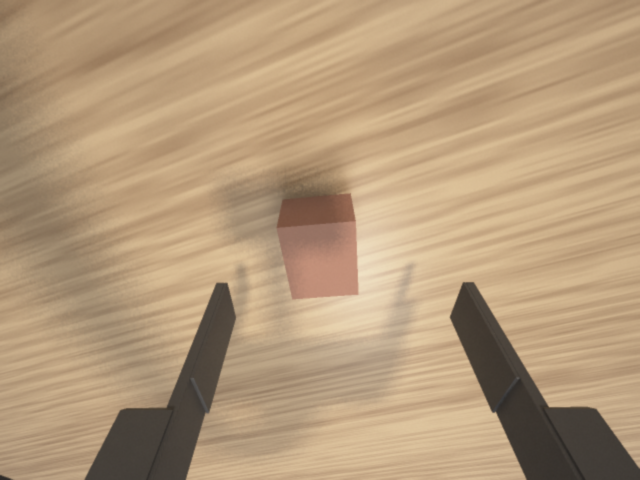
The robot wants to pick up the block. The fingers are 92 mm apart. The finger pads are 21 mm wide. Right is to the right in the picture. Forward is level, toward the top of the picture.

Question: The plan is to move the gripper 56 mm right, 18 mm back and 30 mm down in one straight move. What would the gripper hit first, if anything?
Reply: The block

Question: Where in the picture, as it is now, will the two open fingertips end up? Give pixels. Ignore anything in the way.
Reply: (357, 281) and (531, 281)

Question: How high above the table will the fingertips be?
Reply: 20 mm

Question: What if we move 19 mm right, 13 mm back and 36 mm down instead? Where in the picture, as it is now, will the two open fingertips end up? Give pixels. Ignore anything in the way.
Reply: (287, 267) and (458, 266)

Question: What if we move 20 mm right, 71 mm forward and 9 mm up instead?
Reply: (254, 129) and (625, 128)

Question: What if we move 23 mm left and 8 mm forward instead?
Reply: (171, 287) and (403, 287)

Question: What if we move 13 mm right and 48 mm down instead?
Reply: (277, 234) and (447, 234)
